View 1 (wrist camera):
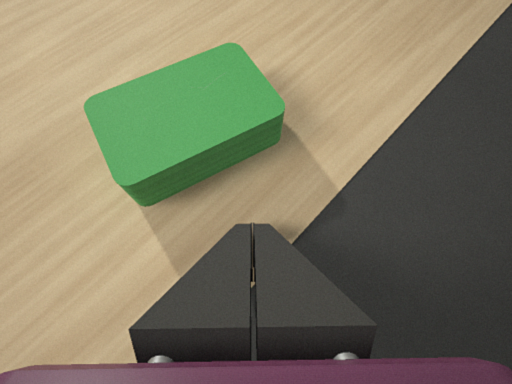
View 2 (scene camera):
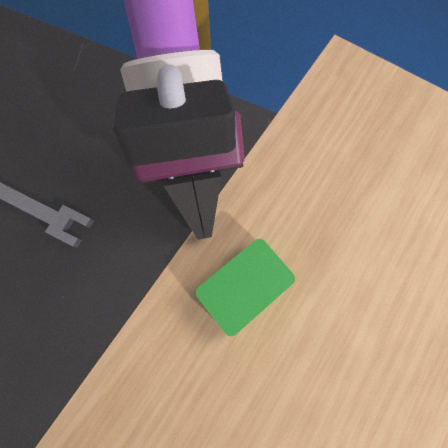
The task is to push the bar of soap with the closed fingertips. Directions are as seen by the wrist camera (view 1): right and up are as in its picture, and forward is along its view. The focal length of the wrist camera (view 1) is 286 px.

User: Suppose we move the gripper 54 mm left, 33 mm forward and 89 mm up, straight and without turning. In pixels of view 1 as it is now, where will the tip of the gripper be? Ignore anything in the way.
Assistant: (154, 61)

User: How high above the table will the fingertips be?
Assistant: 11 mm

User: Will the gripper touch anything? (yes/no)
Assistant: yes

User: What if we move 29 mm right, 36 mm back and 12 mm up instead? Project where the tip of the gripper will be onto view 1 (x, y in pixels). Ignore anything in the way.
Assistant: (347, 210)
